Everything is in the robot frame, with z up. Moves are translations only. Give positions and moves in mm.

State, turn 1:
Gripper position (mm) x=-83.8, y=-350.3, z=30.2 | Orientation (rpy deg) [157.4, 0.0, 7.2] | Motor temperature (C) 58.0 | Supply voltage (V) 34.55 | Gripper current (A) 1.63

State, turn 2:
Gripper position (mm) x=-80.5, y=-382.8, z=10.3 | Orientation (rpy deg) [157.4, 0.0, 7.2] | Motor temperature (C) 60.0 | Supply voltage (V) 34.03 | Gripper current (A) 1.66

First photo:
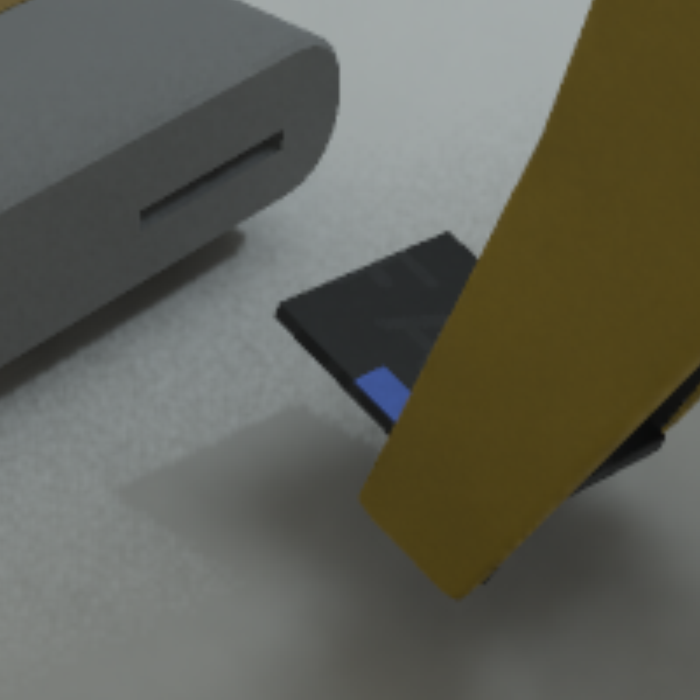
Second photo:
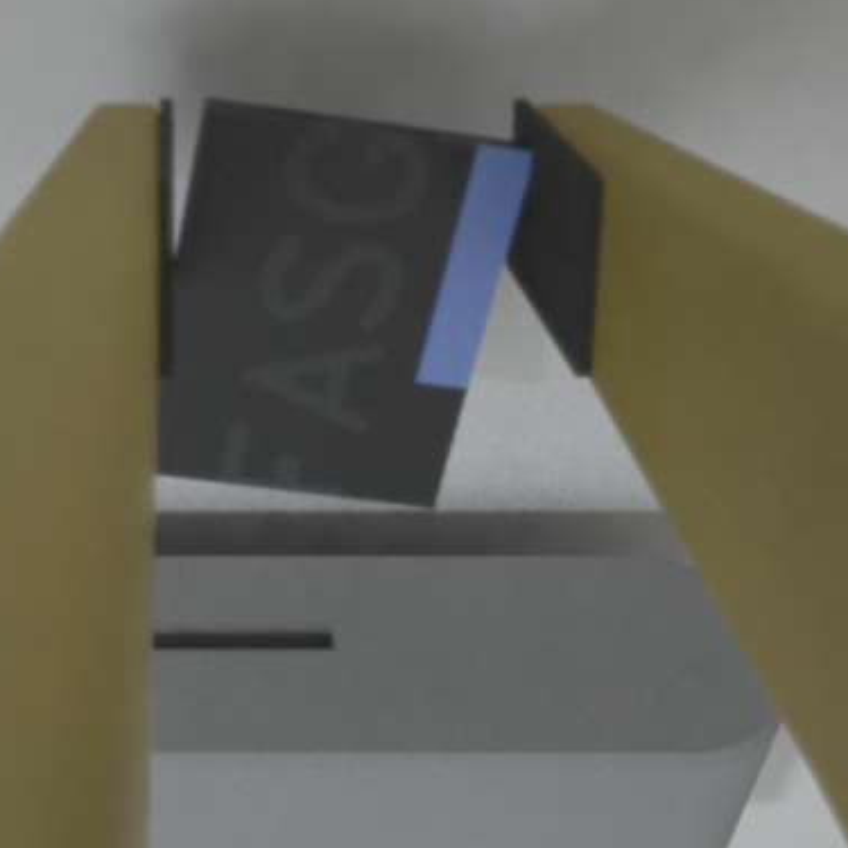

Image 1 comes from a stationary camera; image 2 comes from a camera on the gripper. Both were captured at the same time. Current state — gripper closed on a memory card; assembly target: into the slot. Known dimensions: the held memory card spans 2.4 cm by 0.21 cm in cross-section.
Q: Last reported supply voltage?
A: 34.03 V
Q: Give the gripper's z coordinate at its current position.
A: 10.3 mm
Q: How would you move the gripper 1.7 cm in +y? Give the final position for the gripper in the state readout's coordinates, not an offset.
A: x=-80.5, y=-365.8, z=10.3
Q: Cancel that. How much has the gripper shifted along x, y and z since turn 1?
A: x=3.3, y=-32.5, z=-19.9
